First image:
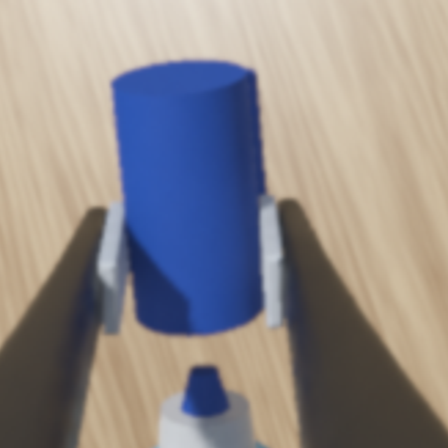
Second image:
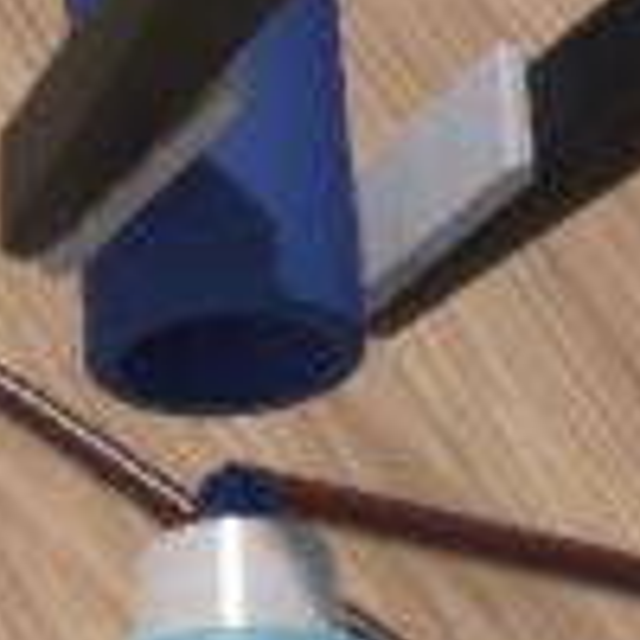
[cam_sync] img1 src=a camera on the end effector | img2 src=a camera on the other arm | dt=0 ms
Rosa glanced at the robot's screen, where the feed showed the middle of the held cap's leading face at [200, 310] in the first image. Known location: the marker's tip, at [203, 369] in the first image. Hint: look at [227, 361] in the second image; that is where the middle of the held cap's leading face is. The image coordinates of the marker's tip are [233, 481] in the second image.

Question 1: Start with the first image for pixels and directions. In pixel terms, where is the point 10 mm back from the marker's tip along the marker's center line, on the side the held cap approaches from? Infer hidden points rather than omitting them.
[199, 292]

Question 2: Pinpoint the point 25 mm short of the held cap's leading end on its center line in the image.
[182, 114]

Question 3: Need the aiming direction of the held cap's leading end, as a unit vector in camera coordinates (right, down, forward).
[0.09, 0.97, 0.21]

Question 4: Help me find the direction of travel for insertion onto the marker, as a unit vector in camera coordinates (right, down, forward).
[0.04, 0.98, 0.19]

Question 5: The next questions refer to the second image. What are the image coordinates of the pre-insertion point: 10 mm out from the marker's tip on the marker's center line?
[226, 324]

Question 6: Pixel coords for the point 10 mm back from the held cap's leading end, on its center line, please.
[216, 207]

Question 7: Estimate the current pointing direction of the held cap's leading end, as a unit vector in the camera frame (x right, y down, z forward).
[0.08, 0.91, -0.40]

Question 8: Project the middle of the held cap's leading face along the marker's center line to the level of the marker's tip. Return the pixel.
[232, 481]

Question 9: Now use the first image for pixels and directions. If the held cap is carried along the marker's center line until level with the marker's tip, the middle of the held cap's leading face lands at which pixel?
[203, 369]

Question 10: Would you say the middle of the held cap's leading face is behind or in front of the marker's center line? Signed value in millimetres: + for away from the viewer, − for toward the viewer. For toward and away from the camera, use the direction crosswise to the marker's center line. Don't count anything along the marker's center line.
0.1

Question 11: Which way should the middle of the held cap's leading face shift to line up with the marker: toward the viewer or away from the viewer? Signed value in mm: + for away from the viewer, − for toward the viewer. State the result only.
-0.1

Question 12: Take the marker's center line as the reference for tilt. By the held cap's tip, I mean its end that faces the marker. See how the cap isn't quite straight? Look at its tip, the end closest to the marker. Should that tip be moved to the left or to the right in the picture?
Left

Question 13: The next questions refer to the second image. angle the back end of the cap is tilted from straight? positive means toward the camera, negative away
+2°

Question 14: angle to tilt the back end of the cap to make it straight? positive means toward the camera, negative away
-2°

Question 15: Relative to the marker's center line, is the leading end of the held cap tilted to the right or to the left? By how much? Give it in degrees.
Right, 2°
